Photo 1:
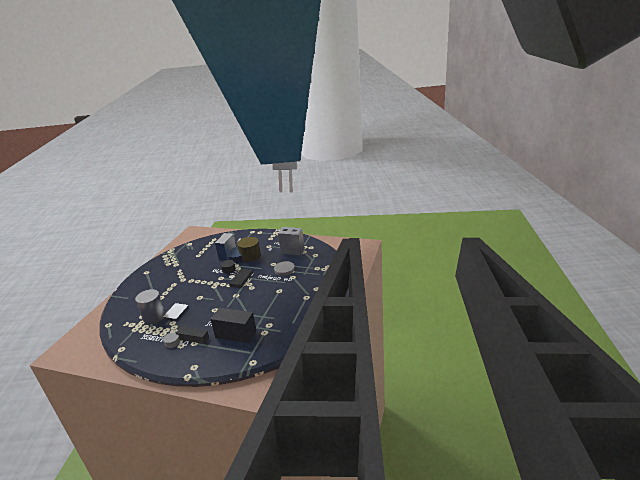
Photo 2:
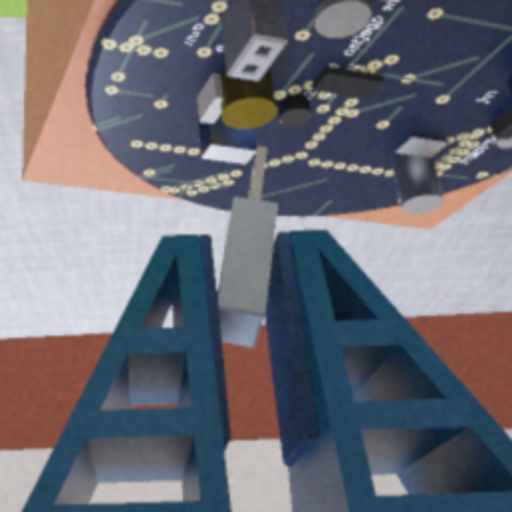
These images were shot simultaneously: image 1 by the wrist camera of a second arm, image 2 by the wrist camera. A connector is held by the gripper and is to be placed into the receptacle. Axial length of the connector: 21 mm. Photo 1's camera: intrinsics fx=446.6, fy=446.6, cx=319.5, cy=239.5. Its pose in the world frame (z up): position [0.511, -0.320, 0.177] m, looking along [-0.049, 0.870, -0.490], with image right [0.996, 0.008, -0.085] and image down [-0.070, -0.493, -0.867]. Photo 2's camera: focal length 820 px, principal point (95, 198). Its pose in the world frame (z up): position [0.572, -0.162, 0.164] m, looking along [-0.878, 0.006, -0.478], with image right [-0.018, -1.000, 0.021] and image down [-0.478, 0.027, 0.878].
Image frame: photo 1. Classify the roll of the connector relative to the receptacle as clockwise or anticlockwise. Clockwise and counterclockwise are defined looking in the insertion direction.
anticlockwise
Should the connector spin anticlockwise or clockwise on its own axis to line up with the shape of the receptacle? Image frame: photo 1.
clockwise
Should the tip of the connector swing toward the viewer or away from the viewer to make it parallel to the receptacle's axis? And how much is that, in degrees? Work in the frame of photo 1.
13° away
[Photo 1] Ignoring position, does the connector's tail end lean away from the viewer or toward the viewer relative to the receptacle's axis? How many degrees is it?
13° away
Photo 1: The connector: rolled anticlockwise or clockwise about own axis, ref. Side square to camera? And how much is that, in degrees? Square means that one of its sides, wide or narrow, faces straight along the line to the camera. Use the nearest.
Can't tell exactly from this view: somewhere between 27° clockwise and 9° anticlockwise. I'd look again from closer, or from another side.
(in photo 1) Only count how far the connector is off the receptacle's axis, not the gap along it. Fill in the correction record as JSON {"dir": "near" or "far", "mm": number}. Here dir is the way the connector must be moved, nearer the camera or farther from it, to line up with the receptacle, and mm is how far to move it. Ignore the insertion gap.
{"dir": "near", "mm": 1.3}
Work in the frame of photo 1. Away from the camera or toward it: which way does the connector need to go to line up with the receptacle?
toward
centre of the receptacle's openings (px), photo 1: (289, 229)
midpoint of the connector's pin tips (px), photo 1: (286, 192)
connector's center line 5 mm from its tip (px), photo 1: (285, 177)
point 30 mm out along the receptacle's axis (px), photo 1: (278, 147)
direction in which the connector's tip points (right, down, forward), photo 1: [0.02, 0.96, 0.27]
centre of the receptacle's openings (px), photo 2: (257, 60)
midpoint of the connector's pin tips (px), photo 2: (259, 158)
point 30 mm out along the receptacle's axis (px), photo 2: (291, 296)
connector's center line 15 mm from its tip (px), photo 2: (243, 277)
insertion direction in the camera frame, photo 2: [-0.02, -0.88, 0.48]
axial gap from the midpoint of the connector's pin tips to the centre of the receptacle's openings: 13.8 mm
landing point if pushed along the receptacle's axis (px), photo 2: (246, 59)
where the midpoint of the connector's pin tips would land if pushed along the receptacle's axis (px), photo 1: (290, 228)
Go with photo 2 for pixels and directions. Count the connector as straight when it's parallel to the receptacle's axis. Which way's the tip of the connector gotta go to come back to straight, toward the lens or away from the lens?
Toward
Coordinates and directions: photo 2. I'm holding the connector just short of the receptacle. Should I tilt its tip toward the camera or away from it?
Toward the camera.
